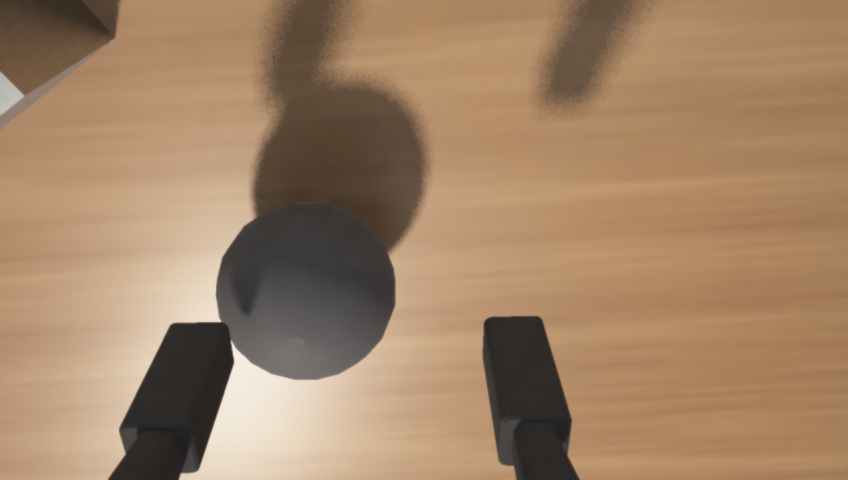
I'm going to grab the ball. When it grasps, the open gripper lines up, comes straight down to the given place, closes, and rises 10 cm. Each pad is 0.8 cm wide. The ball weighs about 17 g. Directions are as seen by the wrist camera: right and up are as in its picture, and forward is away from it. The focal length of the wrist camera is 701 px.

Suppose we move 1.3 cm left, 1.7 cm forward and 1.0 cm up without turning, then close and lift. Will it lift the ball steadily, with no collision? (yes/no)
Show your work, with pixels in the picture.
Open fingertips: [192, 284] and [414, 280]
Their height above the table: 2.2 cm
Way in: clear.
The fingers overlap it by 1.6 cm from their tips.
Width at the pads: 3.6 cm
Once gripped, the pads press on it about 10° from head-on.
Weight: about 17 g
Center of mass: [307, 290], 0.4 cm horizontally from the middle of where it's gripped
The pads can hold that.
Answer: yes
